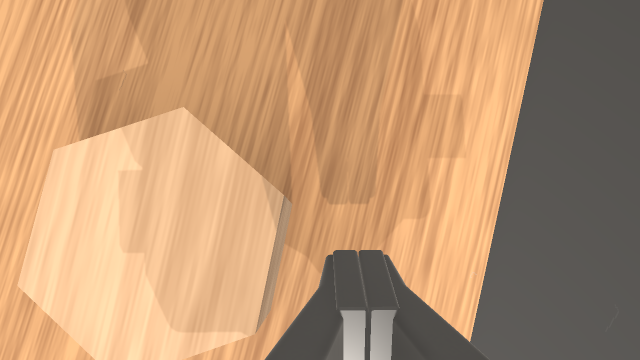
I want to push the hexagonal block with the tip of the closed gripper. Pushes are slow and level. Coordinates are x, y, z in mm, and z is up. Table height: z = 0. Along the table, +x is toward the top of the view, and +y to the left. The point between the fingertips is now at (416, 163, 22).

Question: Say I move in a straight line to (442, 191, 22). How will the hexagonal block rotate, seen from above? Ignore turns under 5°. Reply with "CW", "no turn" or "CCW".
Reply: CCW

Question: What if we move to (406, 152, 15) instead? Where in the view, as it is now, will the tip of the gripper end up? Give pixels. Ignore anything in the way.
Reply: (393, 322)

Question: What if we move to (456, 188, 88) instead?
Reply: (215, 67)
